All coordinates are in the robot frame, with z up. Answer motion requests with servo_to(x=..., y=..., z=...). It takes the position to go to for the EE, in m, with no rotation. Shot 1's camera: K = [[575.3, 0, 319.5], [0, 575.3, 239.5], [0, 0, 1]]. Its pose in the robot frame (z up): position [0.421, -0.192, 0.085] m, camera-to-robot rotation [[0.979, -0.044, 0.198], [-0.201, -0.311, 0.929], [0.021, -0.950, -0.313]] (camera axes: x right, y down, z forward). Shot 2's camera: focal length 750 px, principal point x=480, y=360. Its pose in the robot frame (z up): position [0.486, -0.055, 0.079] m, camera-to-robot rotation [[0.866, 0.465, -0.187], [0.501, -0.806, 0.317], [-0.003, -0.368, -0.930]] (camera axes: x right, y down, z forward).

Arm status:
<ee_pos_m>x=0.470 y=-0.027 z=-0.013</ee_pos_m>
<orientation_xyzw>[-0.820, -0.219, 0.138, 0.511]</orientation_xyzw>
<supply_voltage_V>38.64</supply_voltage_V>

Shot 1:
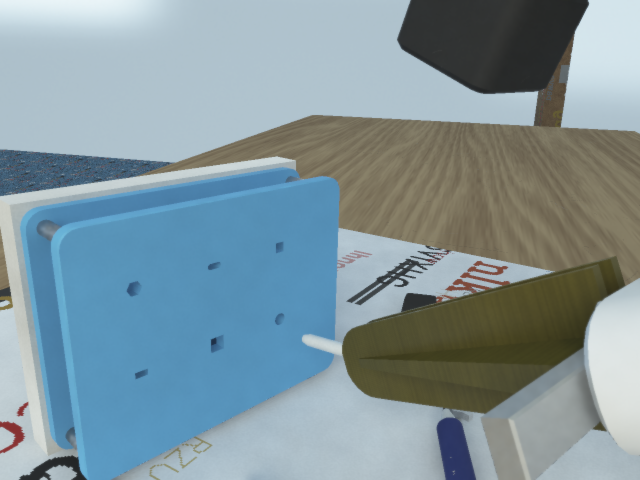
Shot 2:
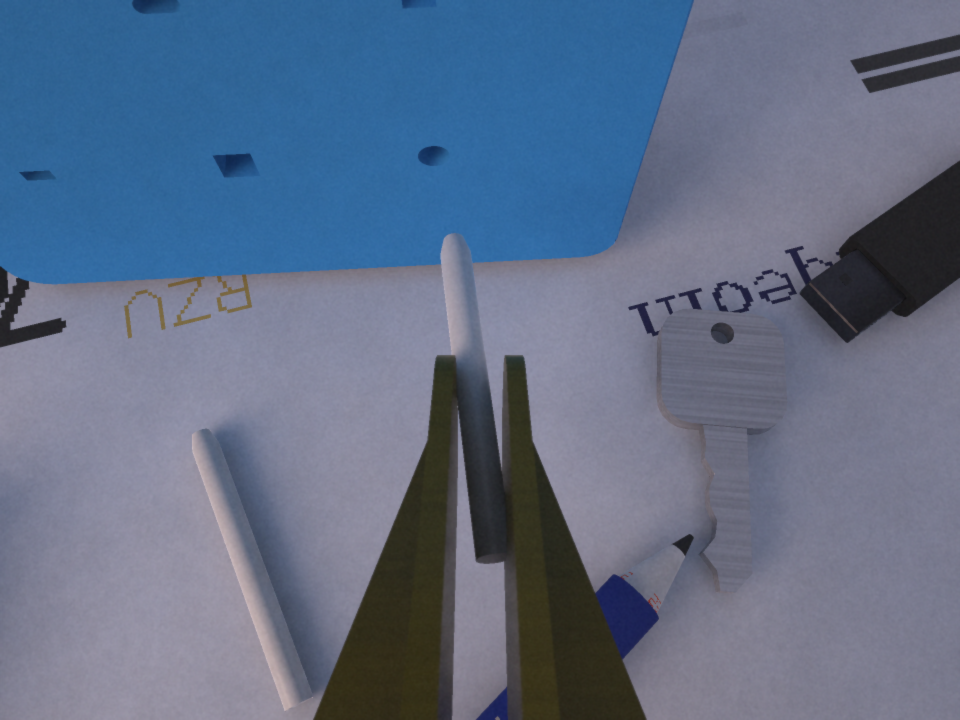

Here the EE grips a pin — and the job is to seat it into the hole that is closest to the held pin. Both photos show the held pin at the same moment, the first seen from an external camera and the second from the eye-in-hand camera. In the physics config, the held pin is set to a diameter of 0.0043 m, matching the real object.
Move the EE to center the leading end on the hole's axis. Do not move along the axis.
servo_to(x=0.468, y=-0.028, z=-0.009)
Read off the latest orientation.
[-0.820, -0.219, 0.138, 0.511]
